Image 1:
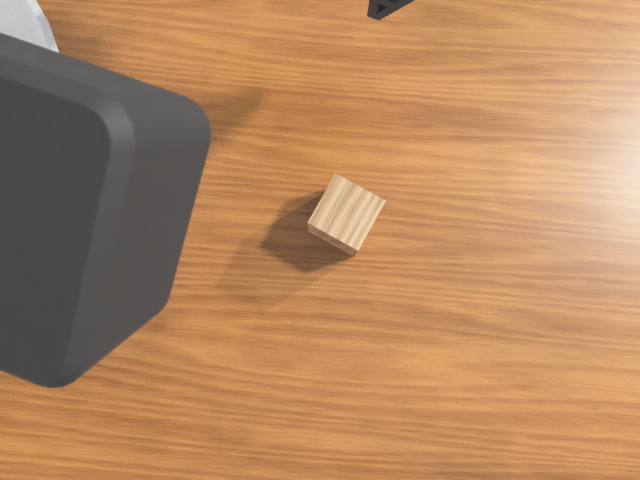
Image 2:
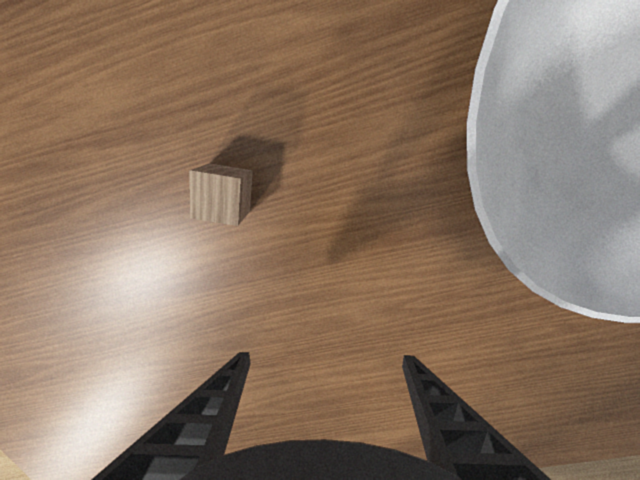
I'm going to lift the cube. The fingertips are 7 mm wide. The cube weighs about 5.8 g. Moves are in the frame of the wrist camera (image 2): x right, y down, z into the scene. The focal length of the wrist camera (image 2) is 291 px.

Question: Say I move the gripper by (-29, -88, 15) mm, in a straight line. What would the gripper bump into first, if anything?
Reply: The cube
